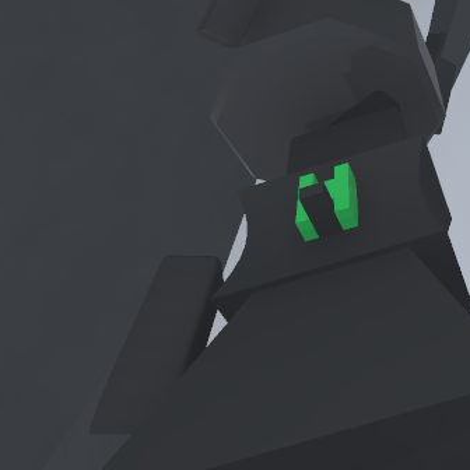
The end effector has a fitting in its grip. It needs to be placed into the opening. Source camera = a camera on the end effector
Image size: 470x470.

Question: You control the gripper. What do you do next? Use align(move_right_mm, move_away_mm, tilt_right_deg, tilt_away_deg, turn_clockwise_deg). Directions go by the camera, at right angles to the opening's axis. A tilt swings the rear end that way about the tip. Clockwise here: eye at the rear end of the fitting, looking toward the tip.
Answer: align(-0.2, 2.8, -2, 3, -26)
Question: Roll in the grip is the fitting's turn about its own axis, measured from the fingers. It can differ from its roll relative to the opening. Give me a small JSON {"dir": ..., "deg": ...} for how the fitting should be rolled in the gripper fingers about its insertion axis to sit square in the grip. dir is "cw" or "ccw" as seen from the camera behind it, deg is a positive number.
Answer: {"dir": "cw", "deg": 19}
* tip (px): [347, 130]
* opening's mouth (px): [346, 132]
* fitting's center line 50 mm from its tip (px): [356, 440]
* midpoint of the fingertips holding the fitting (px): [361, 274]
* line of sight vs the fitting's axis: 43°
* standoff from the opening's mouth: 2.0 mm
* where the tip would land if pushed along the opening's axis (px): [347, 123]
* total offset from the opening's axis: 2.8 mm
